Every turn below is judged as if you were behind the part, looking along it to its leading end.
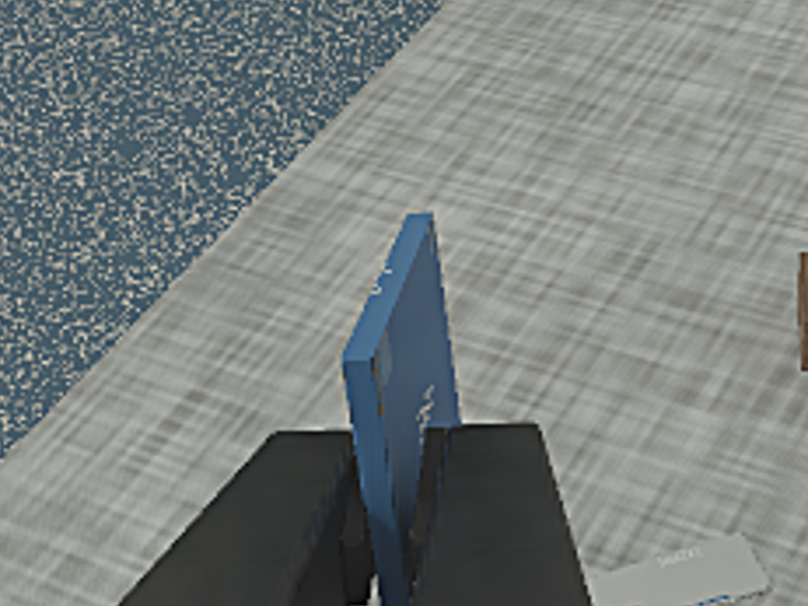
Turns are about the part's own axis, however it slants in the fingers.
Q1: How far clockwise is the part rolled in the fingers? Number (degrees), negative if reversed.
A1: -3.8
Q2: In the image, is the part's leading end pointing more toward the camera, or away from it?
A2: away
